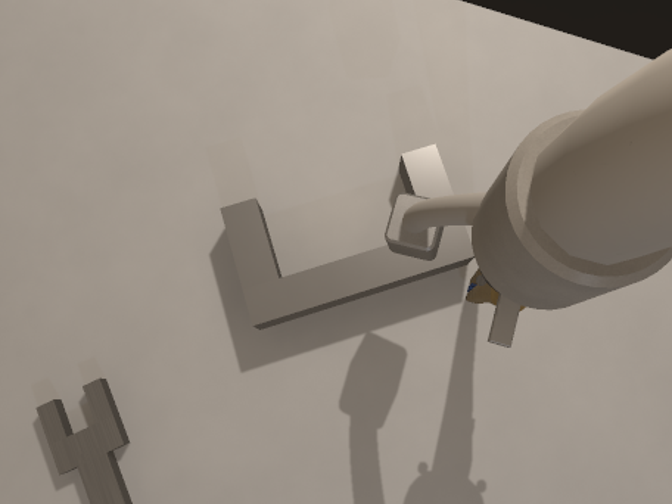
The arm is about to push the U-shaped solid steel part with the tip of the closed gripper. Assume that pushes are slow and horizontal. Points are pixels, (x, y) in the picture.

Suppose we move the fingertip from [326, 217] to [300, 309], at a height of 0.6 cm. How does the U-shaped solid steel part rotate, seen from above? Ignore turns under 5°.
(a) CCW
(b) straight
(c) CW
a
